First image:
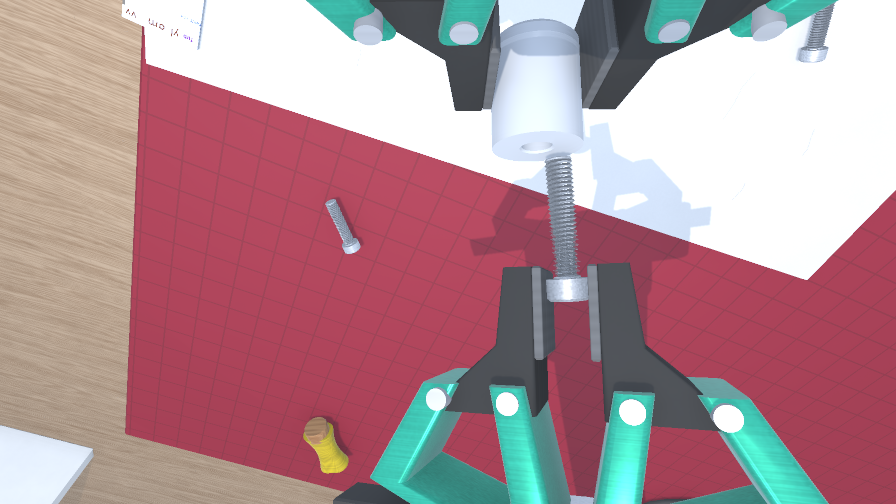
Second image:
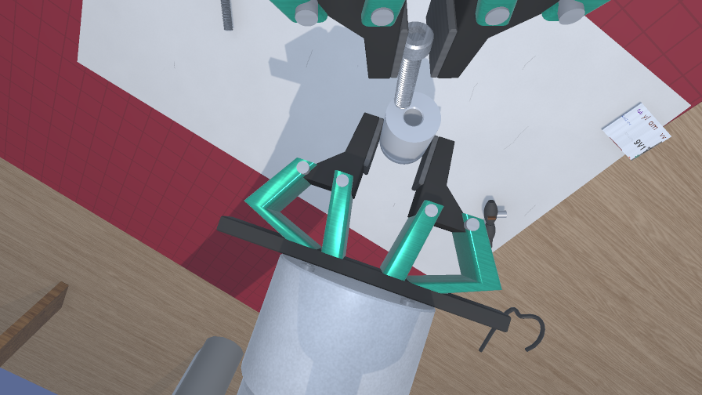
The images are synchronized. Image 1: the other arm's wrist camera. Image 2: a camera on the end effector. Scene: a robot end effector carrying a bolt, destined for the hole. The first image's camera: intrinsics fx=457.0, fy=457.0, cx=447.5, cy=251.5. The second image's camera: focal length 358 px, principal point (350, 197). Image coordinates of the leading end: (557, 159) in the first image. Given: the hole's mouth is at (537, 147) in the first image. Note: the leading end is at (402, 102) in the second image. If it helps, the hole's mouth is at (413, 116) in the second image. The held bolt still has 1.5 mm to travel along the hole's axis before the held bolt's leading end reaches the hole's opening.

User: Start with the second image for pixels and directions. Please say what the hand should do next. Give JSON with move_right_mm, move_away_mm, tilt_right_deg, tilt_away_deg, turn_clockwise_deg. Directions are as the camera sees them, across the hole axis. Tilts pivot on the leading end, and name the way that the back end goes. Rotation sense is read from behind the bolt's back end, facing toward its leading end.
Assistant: {"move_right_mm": 5.2, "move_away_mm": -3.0, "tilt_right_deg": 4, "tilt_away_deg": -4, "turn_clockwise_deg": 0}
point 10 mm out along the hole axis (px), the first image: (538, 193)
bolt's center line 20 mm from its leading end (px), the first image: (565, 249)
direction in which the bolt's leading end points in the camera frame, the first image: [-0.07, -1.00, 0.04]
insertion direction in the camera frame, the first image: [-0.01, -0.99, 0.11]
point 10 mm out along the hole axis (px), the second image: (419, 102)
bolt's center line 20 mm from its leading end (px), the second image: (410, 62)
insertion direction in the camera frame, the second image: [-0.01, 0.24, 0.97]
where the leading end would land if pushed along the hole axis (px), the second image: (401, 104)
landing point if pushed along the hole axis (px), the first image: (557, 152)

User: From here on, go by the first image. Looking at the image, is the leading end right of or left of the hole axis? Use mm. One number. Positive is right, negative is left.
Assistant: +4.3

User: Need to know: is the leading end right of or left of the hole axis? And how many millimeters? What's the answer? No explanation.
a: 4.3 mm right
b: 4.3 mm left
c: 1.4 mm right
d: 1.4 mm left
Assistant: a
